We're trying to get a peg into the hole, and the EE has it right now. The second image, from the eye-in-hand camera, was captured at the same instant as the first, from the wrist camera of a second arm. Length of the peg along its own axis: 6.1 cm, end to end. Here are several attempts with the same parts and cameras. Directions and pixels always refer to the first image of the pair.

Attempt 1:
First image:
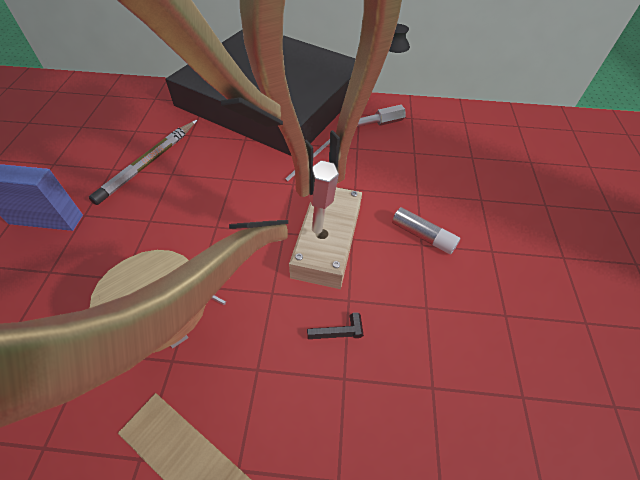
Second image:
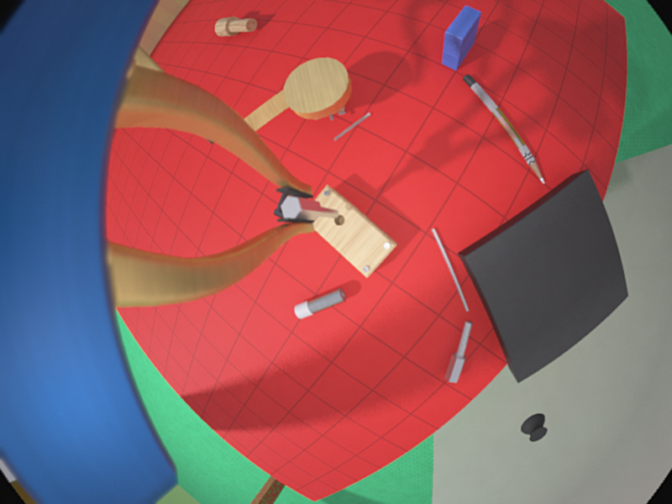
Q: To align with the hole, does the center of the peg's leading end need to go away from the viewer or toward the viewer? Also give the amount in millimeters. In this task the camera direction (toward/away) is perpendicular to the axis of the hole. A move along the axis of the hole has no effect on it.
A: away, 3.2 mm
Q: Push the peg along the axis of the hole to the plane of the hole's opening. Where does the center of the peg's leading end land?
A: [316, 237]

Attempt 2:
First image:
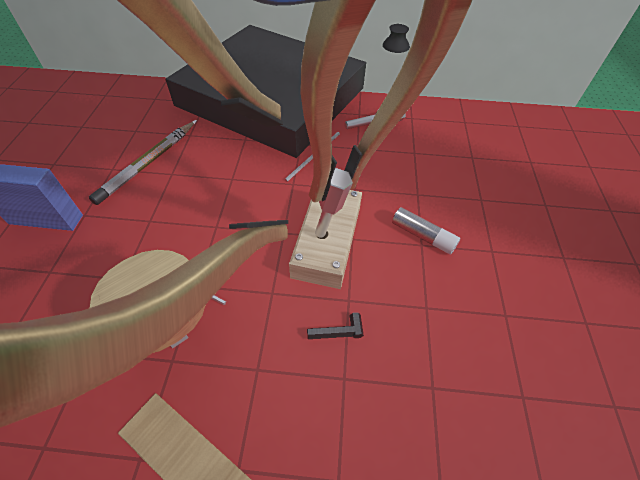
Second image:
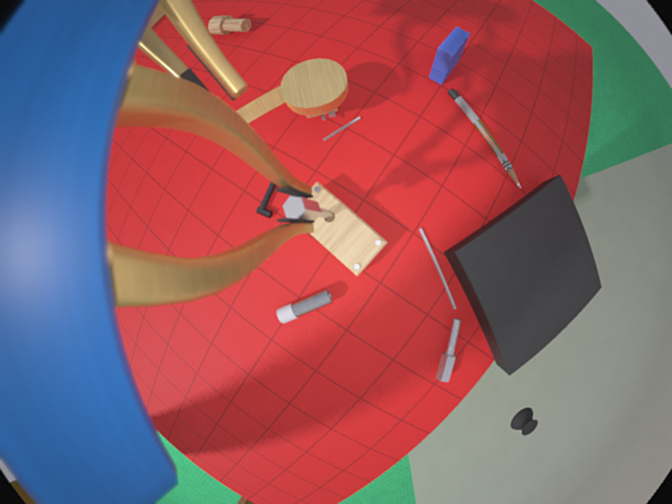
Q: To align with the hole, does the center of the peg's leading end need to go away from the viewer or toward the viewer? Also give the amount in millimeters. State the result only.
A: away, 1.5 mm
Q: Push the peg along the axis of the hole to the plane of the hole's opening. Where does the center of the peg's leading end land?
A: [319, 235]

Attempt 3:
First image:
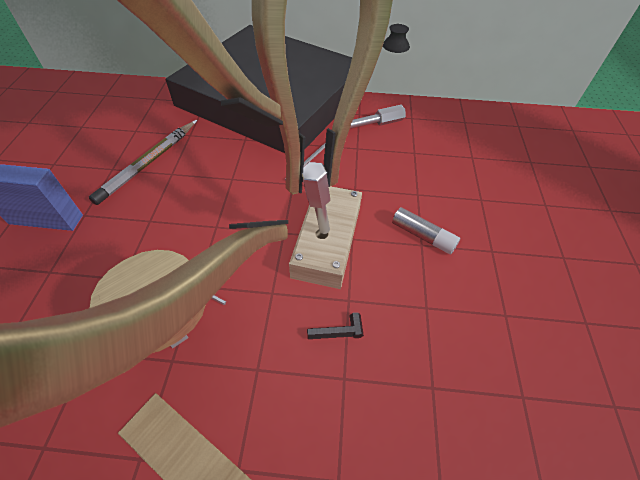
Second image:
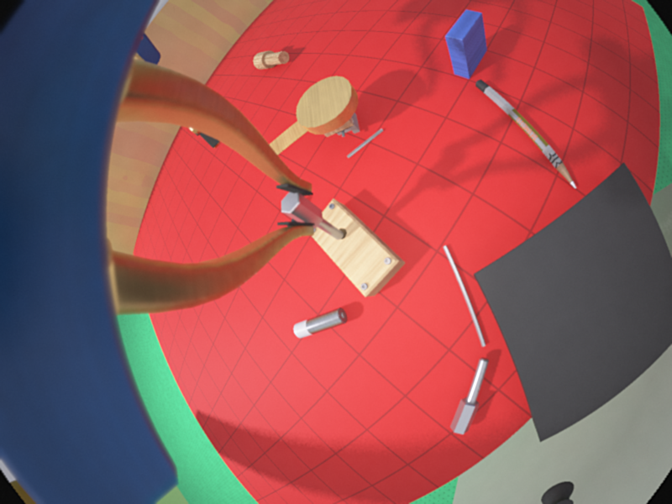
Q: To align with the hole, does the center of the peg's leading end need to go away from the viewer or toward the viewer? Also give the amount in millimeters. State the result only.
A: toward, 1.2 mm
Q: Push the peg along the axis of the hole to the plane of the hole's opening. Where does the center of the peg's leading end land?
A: [324, 232]

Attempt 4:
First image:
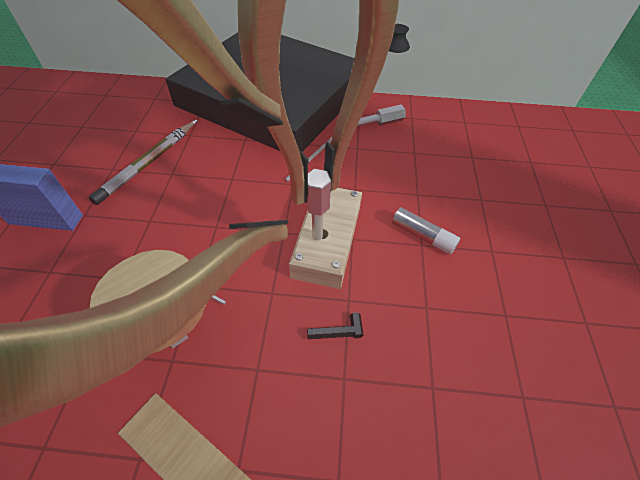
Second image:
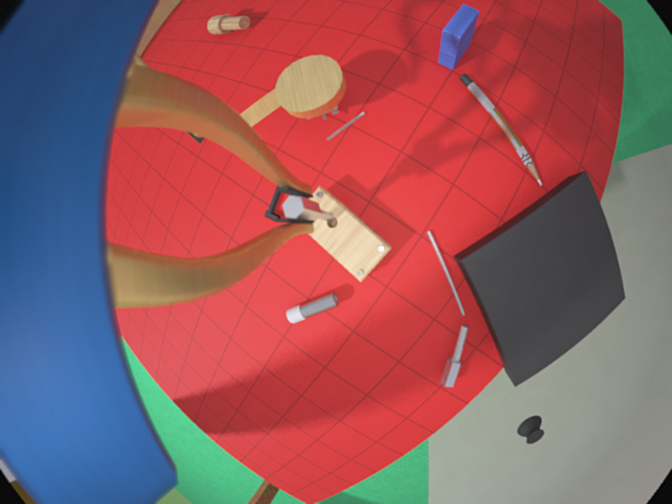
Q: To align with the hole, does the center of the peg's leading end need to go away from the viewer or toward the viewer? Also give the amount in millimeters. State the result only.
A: away, 3.4 mm
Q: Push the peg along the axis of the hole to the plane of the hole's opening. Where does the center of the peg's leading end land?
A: [317, 237]
